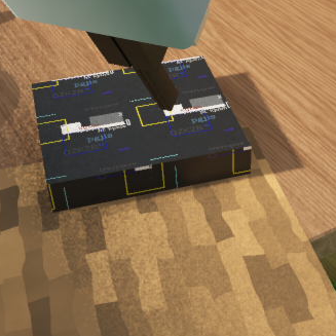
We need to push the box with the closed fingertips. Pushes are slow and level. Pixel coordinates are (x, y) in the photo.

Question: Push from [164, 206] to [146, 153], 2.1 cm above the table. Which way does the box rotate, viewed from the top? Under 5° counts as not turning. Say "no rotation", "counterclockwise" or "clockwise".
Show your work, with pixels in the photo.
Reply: In the photo, it goes mostly up.
The center of mass is at [135, 126]. Projected to the push's height, it's at [134, 121].
The push's line passes through the center of mass.
Pushing up, through the center of mass, slides it with almost no turn.
Answer: no rotation
